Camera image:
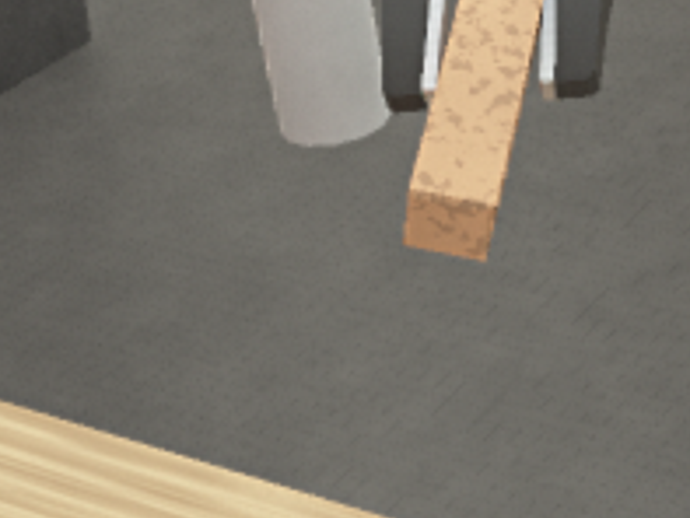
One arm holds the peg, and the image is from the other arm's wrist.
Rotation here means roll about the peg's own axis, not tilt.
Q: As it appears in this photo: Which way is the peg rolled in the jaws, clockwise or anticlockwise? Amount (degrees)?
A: Clockwise, 16 degrees
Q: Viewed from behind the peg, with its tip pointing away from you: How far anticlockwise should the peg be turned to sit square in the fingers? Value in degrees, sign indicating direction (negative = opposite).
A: -16
